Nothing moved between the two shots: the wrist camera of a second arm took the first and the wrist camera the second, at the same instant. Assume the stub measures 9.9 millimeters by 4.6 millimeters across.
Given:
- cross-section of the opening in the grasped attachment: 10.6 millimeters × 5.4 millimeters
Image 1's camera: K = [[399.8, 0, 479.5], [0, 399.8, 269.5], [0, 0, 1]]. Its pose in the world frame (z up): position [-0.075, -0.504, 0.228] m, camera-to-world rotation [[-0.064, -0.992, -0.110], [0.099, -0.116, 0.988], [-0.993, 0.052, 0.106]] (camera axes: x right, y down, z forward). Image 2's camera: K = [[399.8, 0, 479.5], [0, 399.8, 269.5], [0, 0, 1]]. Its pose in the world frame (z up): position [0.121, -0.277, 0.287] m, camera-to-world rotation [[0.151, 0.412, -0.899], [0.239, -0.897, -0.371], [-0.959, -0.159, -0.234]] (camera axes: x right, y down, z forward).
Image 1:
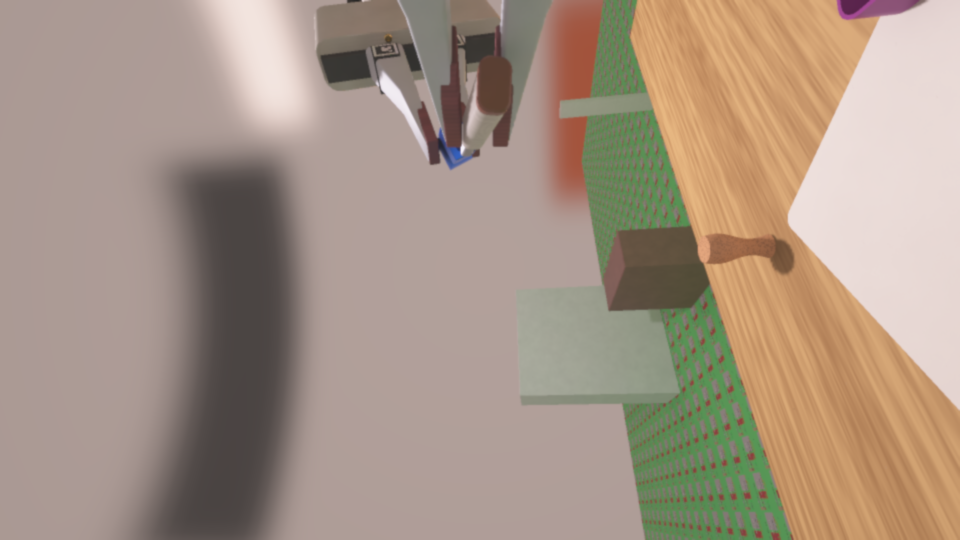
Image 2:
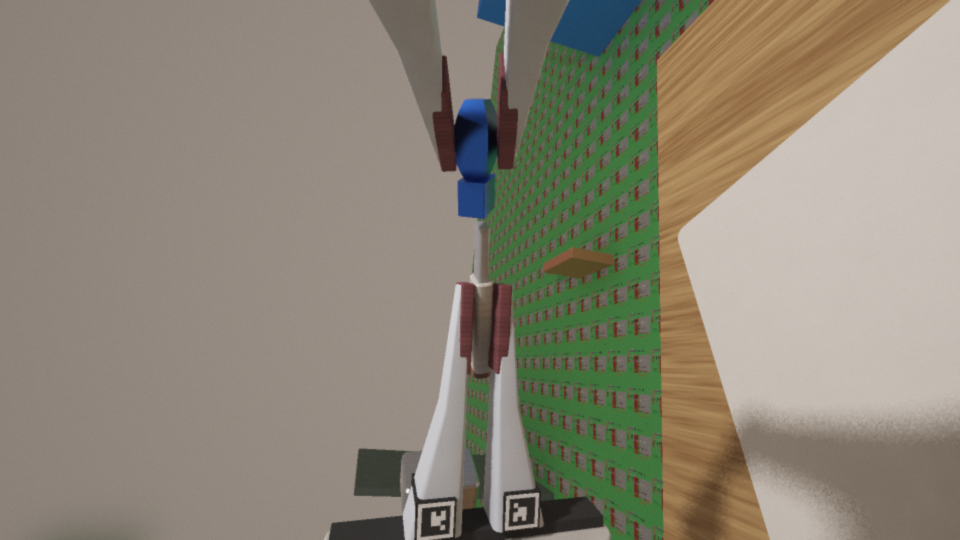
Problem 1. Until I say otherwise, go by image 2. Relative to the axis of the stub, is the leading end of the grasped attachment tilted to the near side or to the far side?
Far side
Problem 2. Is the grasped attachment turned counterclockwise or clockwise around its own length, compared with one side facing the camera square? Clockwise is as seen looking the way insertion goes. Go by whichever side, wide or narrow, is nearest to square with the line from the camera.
Clockwise
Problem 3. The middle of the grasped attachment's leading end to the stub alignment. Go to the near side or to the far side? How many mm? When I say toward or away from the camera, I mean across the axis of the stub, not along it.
Far side, 4.6 mm
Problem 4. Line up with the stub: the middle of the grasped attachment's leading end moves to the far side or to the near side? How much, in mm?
Far side, 4.6 mm
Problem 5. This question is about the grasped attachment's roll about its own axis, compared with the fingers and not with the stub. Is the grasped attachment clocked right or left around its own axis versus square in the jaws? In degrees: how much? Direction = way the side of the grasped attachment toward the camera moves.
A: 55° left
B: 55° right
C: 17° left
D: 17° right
C
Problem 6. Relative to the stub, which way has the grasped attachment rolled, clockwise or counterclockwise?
Clockwise
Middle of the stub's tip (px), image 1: (466, 145)
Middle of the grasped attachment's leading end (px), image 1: (458, 139)
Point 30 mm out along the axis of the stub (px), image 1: (460, 157)
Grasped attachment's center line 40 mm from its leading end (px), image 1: (451, 153)
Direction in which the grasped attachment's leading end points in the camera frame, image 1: [0.14, 0.13, -0.98]
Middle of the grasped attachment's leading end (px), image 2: (476, 211)
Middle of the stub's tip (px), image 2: (482, 224)
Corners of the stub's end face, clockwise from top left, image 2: (474, 221), (484, 221), (490, 228), (479, 228)
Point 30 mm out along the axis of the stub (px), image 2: (483, 151)
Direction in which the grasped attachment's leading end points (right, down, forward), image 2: [-0.01, 0.90, 0.44]
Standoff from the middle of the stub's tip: 7.0 mm
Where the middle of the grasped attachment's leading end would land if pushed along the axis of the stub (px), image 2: (476, 228)
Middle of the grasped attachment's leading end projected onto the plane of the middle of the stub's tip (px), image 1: (459, 135)
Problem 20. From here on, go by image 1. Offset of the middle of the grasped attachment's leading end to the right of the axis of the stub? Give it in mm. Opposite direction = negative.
-3.2
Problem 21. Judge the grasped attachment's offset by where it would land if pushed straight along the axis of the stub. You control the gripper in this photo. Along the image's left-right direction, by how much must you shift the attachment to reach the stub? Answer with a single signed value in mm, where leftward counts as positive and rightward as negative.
-3.2 mm
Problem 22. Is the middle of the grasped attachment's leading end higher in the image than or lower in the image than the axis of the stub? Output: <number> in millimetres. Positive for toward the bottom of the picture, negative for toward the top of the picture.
-4.0
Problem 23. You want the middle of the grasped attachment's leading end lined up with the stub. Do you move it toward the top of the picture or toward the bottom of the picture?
Down
